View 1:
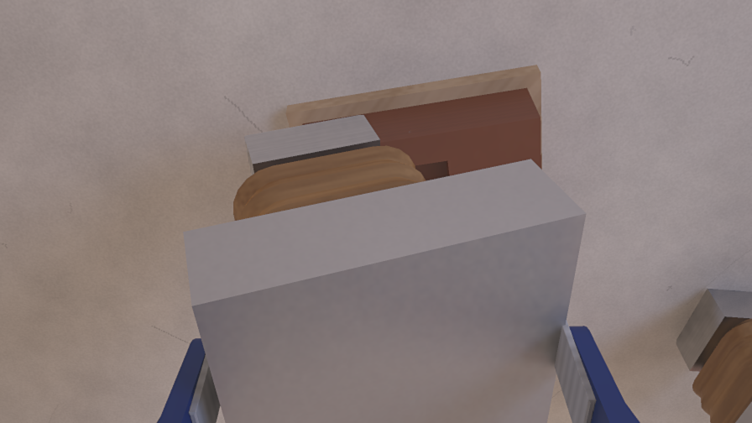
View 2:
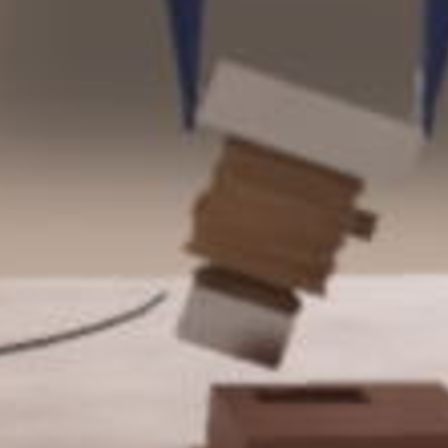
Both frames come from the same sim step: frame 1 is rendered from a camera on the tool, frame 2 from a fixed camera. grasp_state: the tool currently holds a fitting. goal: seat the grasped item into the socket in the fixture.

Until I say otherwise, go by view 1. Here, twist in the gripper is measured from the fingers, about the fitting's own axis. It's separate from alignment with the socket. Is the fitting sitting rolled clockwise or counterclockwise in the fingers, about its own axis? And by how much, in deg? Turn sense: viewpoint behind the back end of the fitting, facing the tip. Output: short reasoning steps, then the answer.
Across its tip, its midline runs from (253, 172) to (361, 151)
Square in the fingers, that would run from (253, 172) to (361, 151)
So it's rolled about 0°
=> 0°

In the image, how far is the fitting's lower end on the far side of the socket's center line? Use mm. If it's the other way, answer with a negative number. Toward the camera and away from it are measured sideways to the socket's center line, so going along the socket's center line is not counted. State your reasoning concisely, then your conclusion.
View 1: tip at (308, 161), socket at (399, 201)
View 2: tip at (225, 350), socket at (311, 395)
Let g be the gap along the axis, d the offset away from view 1's camera, and s the offset to the right in view 1
s ≈ -23.2 mm
In view 1 it looks -11.4 mm out along the axis: 0.59 g + 0.8 d + 0.09 s = -11.4
In view 2 it looks 11.0 mm out along the axis: 0.98 g - 0.18 d = 11.0
Solving: g = 8.0 mm, d = -17.5 mm
=> -17.5

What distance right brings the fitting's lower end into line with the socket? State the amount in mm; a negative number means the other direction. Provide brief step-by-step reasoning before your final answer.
Tip at (308, 161), socket at (399, 201)
Gap along the axis ≈ 8.0 mm
Pushed straight in, it lands at (310, 144)
Its miss has a component of 89.0 px left
Scale that way ≈ 3.84 px/mm
Offset = 89.0 / 3.84 = 23.2 mm
=> 23.2

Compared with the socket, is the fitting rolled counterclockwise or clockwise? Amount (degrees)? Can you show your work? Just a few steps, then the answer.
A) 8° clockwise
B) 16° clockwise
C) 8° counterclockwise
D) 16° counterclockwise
Across its tip, its midline runs from (253, 172) to (361, 151)
Matched to the socket, that would run from (254, 178) to (360, 145)
So it's rolled about 8° clockwise
=> A

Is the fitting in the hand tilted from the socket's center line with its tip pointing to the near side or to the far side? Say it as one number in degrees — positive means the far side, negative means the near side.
3

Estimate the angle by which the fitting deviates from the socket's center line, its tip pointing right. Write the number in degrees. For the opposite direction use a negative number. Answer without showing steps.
-16

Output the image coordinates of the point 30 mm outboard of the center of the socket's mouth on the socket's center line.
(405, 277)

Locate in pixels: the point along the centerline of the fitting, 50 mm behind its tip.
(368, 295)

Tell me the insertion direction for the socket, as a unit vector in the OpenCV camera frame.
[-0.02, -0.61, 0.79]

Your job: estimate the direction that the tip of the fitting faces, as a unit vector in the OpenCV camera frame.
[-0.30, -0.55, 0.78]

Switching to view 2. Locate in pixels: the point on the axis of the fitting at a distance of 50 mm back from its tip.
(293, 166)

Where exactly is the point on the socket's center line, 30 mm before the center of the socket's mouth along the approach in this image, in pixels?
(319, 275)

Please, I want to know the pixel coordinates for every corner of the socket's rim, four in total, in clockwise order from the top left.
(249, 388), (358, 387), (374, 403), (261, 404)

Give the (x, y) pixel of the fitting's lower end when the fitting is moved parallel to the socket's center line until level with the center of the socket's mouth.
(223, 381)

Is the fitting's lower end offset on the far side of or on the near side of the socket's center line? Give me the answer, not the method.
Far side
